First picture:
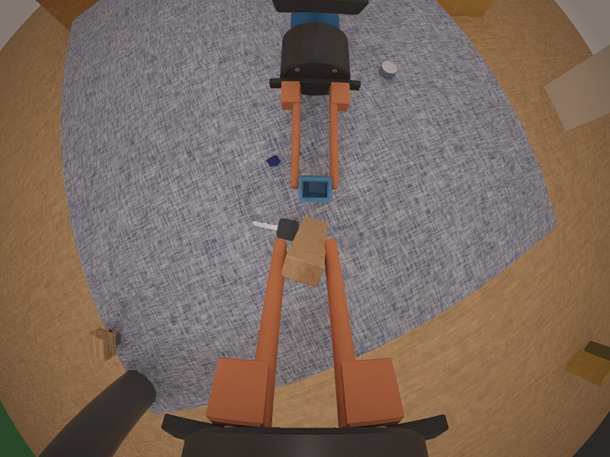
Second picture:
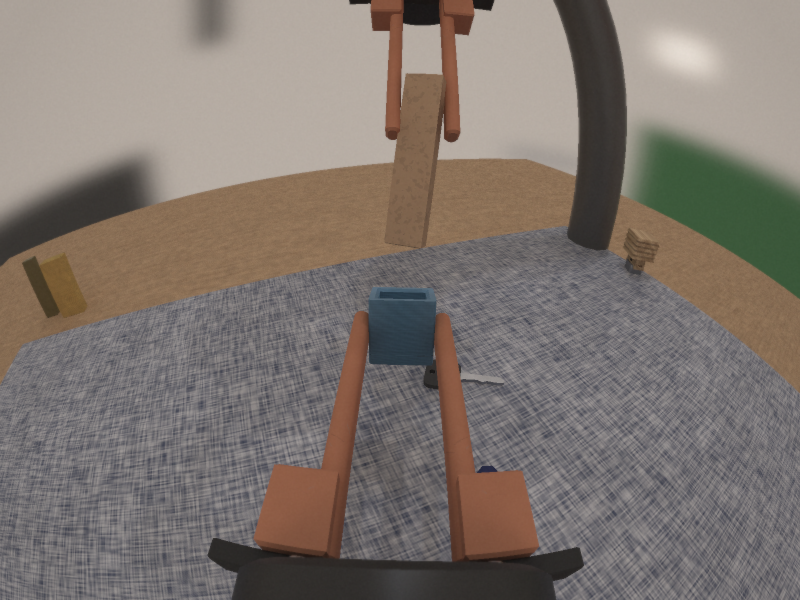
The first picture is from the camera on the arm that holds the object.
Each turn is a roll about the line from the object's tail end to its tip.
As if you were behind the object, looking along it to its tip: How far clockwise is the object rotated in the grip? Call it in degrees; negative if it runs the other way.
16
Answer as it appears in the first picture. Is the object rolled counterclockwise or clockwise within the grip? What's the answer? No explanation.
clockwise
